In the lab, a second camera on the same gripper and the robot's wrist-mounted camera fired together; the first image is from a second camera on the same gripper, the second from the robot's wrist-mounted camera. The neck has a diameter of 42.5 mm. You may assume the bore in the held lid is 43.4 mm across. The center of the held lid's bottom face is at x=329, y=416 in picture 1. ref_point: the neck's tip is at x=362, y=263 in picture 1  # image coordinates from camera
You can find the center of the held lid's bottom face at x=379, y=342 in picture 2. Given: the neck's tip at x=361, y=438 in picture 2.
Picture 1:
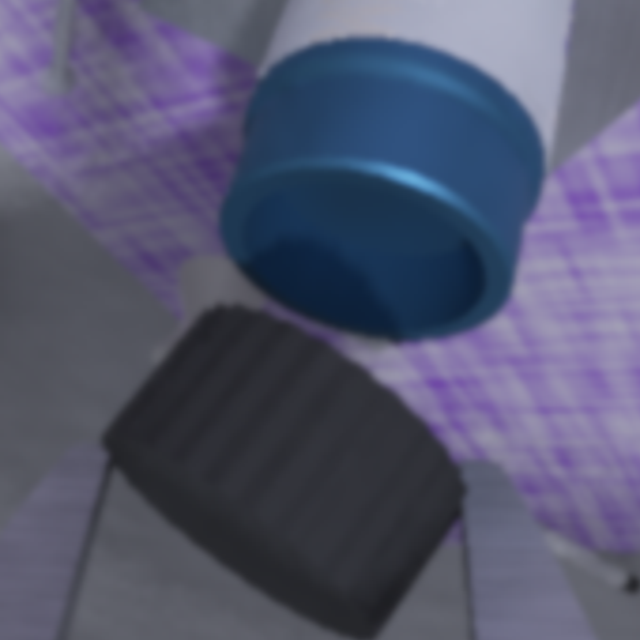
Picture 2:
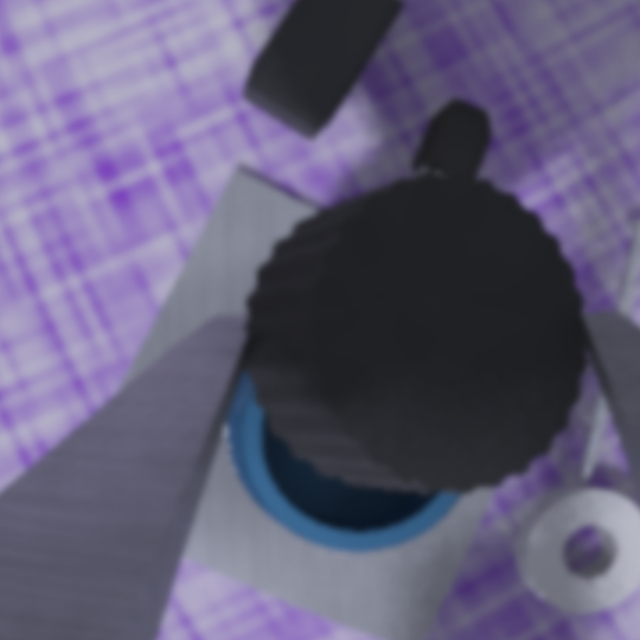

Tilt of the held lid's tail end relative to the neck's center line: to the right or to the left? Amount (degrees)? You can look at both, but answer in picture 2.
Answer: right, 21.1 degrees
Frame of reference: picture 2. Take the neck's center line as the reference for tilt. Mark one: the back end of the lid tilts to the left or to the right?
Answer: right
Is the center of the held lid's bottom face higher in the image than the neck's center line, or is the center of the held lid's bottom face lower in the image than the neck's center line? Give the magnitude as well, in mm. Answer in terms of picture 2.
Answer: higher, 17.1 mm
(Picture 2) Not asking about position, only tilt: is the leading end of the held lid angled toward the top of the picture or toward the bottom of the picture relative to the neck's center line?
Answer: down
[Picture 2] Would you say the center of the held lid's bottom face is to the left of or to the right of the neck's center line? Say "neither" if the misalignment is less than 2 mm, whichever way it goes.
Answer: neither
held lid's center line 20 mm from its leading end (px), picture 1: x=248, y=524
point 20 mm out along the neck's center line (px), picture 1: x=328, y=387
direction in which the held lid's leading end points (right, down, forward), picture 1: [0.56, -0.76, 0.34]
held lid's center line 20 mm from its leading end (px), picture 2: x=448, y=332
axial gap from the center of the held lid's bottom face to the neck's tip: 15.9 mm
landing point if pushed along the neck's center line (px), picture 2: x=365, y=343
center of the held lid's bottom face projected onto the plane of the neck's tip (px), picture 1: x=354, y=324
